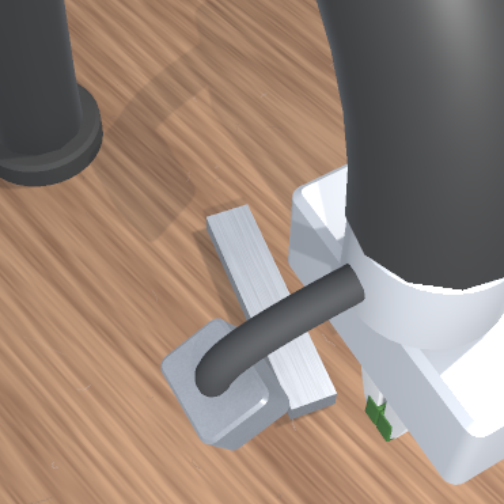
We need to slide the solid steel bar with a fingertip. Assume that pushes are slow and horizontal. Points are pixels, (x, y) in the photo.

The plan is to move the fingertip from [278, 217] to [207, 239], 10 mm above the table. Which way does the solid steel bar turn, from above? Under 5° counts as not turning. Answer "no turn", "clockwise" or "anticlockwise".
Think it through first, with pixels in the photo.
In the photo, it goes mostly left.
The center of mass is at [267, 306].
The push's line passes above the center of mass.
Pushing left, above the center of mass, turns it counterclockwise.
Answer: anticlockwise
